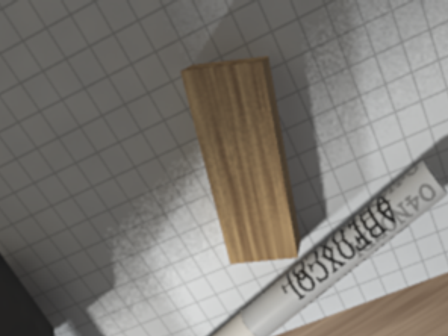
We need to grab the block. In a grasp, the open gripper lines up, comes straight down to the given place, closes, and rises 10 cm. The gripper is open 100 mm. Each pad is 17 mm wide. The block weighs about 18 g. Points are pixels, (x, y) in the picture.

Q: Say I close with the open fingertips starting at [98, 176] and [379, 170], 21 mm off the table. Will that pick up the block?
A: No
